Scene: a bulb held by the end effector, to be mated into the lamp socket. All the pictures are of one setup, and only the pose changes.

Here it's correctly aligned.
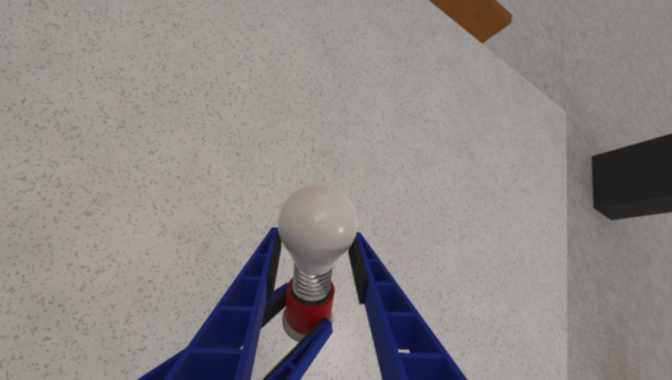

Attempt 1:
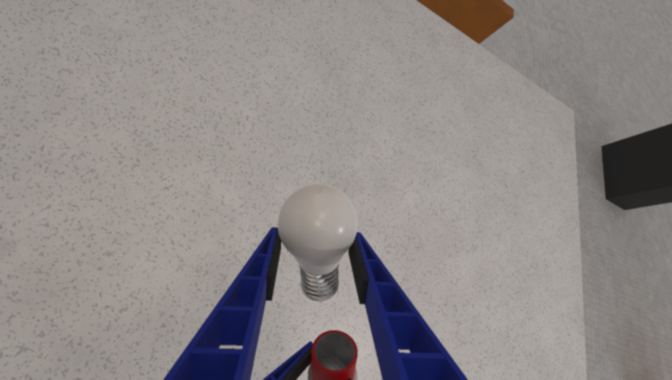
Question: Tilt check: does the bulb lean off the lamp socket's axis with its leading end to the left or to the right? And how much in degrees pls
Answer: 3 degrees right

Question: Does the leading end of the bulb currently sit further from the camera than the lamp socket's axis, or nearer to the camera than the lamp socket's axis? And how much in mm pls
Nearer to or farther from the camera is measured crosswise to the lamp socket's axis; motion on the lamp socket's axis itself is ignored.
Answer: 11.9 mm further

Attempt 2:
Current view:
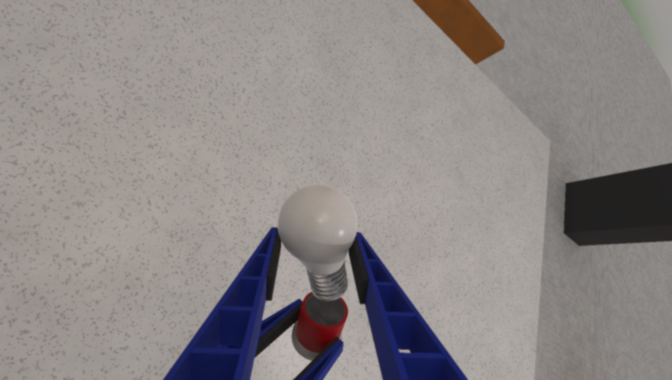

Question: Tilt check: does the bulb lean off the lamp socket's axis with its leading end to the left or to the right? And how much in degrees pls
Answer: 19 degrees right

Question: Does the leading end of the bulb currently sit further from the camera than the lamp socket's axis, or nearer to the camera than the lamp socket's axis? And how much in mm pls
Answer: 3.1 mm further
